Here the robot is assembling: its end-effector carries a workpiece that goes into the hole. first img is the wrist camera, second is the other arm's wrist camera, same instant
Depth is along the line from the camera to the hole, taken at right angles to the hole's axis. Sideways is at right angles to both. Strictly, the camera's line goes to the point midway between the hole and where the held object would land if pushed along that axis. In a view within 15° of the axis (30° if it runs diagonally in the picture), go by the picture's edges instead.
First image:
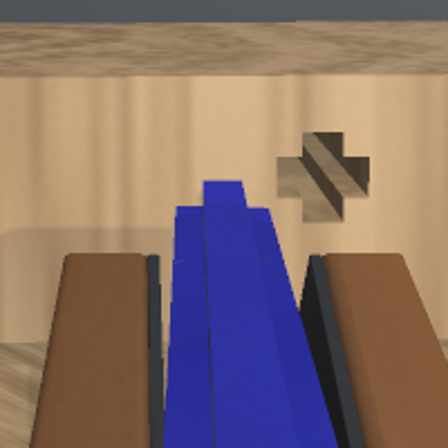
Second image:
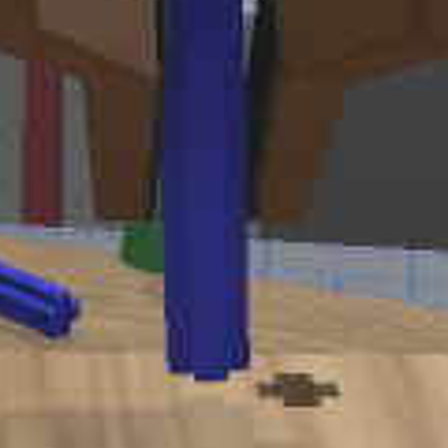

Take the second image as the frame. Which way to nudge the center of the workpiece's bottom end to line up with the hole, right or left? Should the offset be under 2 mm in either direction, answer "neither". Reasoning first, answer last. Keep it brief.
Tip at [208, 368], hole at [297, 389]
Gap along the axis ≈ 4.4 mm
Pushed straight in, it lands at [206, 401]
Its miss has a component of 90.2 px left
Scale that way ≈ 8.31 px/mm
Offset = 90.2 / 8.31 = 10.9 mm
So: Right
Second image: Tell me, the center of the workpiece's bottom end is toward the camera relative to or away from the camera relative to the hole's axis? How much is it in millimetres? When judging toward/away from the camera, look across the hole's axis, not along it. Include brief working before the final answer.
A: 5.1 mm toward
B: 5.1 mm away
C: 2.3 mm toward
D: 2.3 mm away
The second image: tip at [208, 368], hole at [297, 389]
The first image: tip at [221, 224], hole at [323, 177]
Let g be the gap along the axis, d the offset away from the second image's camera, and s the offset to the right in the second image
s ≈ -10.9 mm
In the second image it looks 1.8 mm out along the axis: 0.91 g + 0.4 d + 0.01 s = 1.8
In the first image it looks -2.2 mm out along the axis: 0.37 g - 0.66 d + 0.66 s = -2.2
Solving: g = 4.4 mm, d = -5.1 mm
So: A
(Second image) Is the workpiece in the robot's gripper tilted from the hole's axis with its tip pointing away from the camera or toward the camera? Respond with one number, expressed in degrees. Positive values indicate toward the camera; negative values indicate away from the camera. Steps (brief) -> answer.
If it were straight, the workpiece would be seen about 67° from end-on
It's seen about 67° from end-on
Its rear end leans 67 - 67 = 0°
So: 0
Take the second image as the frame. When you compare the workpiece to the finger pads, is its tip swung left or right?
Right
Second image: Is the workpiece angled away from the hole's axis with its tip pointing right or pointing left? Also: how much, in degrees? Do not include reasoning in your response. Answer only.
Right, 4°
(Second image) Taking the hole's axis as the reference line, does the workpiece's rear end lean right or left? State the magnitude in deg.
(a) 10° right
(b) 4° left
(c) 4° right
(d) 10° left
b
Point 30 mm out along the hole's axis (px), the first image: [421, 308]
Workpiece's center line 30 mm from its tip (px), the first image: [239, 386]
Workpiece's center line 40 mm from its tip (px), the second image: [198, 32]
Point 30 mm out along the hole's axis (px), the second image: [314, 151]
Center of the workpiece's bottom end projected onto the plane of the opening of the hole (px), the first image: [217, 209]
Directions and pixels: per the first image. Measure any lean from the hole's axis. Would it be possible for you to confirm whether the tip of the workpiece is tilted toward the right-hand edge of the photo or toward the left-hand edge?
It is tilted toward the right-hand edge.
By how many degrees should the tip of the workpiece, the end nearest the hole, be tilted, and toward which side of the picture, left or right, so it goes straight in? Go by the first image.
3° to the left
